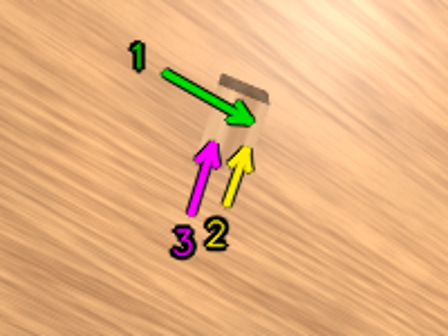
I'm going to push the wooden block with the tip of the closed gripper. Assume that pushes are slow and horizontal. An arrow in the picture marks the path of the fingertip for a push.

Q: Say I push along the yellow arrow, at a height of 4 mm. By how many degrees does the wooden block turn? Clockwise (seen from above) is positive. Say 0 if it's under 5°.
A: -19
